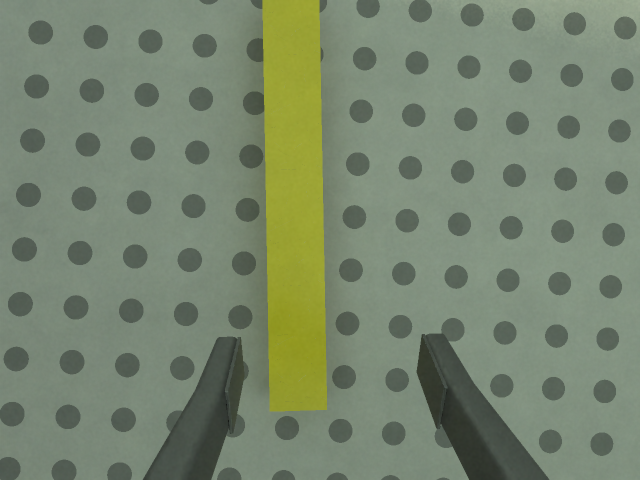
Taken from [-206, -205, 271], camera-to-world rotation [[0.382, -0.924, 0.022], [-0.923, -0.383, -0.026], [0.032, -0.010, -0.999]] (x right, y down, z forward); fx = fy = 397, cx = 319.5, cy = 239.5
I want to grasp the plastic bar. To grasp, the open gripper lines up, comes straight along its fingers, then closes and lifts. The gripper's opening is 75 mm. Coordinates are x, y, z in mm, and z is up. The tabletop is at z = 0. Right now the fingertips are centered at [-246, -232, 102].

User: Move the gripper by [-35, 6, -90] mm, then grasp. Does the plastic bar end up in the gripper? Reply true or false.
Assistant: true

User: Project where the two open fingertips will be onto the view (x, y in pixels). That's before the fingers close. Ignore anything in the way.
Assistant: [235, 364] and [350, 362]

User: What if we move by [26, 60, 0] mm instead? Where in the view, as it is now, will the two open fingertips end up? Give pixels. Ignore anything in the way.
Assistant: [134, 245] and [312, 243]

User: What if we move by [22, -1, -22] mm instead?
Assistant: [269, 302] and [424, 300]

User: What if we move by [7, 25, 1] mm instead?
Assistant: [192, 318] and [371, 316]

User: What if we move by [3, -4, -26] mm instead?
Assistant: [262, 339] and [413, 337]

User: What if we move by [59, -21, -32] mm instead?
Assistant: [336, 246] and [481, 245]

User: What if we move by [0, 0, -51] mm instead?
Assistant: [257, 330] and [393, 328]

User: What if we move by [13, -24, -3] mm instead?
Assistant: [307, 346] and [477, 343]

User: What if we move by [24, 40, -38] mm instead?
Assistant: [200, 262] and [345, 260]
